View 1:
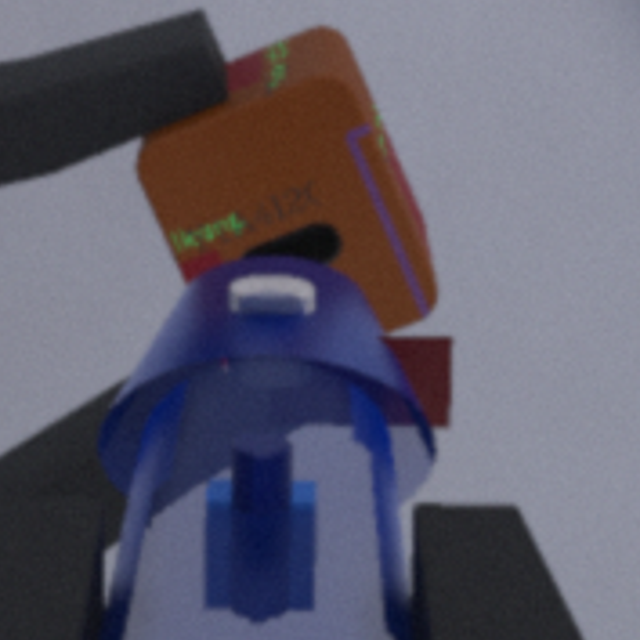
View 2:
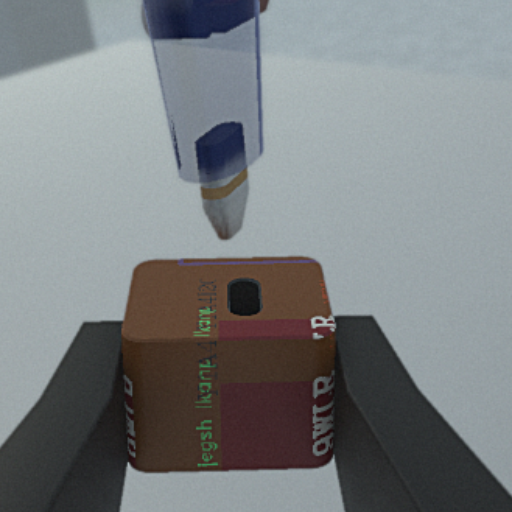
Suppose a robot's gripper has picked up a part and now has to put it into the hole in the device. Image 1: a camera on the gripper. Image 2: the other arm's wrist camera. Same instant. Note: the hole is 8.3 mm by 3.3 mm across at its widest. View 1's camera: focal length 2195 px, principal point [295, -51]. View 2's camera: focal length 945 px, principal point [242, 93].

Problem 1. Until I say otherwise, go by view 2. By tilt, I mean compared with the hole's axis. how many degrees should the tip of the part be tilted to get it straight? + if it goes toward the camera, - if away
-2°
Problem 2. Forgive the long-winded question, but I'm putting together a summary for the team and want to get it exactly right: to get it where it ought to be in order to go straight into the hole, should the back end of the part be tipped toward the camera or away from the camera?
Toward
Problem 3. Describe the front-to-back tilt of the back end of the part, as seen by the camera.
Leaning away from the camera
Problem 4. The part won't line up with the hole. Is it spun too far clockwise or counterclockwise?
It's spun 24° too far clockwise.
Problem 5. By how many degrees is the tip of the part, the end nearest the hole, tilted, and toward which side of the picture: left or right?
5° to the right
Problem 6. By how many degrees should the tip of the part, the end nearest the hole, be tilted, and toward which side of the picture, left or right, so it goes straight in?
5° to the left
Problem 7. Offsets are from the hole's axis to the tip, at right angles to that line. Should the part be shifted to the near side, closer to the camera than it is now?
No
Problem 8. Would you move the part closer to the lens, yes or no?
No
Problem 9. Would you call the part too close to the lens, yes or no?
Yes
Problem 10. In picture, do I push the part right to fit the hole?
Yes
